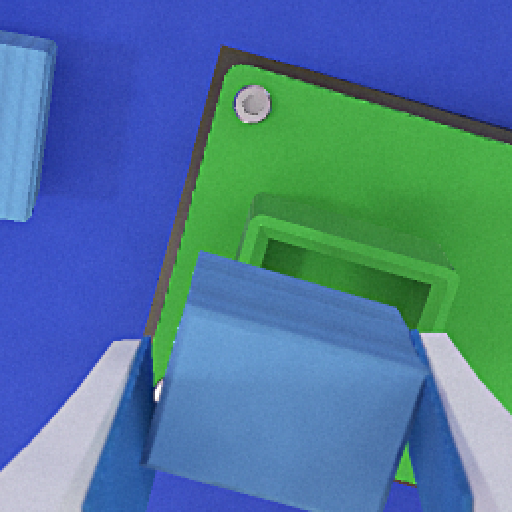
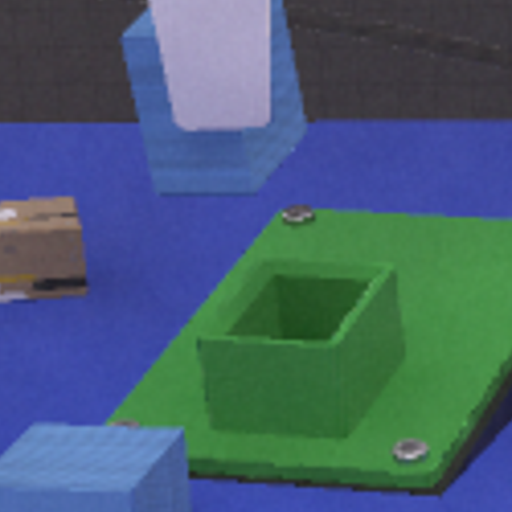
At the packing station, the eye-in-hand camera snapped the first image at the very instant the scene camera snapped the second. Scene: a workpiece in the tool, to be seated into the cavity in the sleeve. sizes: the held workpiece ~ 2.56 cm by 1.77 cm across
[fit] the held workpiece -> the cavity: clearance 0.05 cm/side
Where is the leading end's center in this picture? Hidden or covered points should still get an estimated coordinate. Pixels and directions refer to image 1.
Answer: [278, 342]
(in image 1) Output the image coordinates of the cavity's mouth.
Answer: [334, 320]
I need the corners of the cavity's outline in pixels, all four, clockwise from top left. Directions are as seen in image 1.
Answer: [269, 241], [433, 288], [396, 395], [236, 352]
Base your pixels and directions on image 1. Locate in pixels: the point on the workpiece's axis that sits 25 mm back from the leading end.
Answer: [283, 409]
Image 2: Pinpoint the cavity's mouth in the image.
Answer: [296, 299]
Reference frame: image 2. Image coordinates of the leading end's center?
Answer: [233, 167]
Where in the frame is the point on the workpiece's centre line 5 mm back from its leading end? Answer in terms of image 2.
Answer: [227, 139]
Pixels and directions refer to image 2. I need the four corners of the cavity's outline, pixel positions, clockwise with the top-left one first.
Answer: [272, 264], [371, 270], [322, 336], [219, 330]
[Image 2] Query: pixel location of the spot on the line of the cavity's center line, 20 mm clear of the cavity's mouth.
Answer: [282, 193]
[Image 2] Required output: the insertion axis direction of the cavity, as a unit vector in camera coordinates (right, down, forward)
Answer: [0.04, 0.82, 0.57]
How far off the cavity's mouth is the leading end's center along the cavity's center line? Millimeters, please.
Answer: 29.0 mm
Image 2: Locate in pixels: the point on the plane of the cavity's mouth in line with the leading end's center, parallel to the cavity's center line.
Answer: [256, 324]
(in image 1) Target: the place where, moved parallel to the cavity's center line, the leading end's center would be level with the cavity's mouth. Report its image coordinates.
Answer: [278, 280]
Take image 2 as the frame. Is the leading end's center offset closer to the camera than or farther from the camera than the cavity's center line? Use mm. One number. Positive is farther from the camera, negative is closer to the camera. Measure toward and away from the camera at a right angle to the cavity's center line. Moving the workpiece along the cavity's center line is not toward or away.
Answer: -7.9
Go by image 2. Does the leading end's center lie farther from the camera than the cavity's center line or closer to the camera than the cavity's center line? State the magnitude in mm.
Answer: closer, 7.9 mm
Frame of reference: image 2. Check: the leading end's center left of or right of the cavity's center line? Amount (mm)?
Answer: left, 7.5 mm
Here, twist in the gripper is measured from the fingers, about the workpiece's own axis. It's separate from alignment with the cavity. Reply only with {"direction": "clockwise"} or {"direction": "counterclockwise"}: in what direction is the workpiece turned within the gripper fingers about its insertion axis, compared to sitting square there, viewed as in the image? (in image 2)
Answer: {"direction": "clockwise"}
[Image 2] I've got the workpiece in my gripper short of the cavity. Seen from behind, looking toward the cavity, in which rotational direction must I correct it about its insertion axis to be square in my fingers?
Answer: Counter-clockwise
